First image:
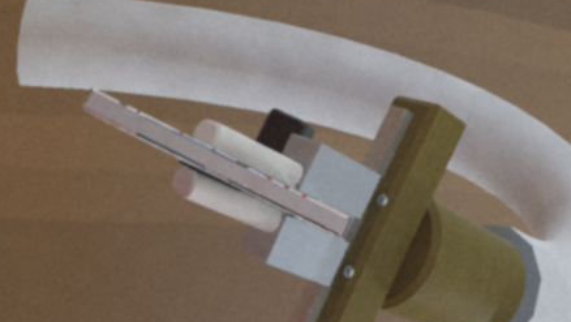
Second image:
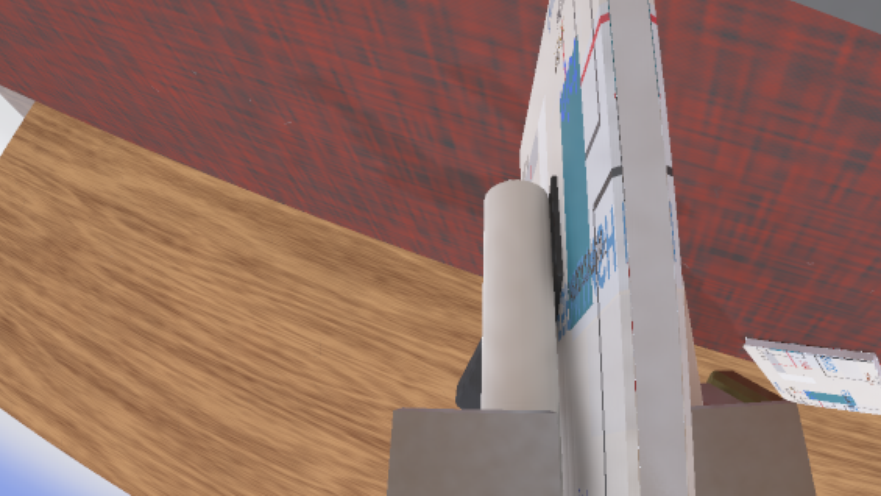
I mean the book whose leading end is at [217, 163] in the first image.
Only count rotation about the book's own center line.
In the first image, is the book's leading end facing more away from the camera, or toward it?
toward
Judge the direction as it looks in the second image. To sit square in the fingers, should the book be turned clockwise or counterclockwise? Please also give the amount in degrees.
clockwise, 1°
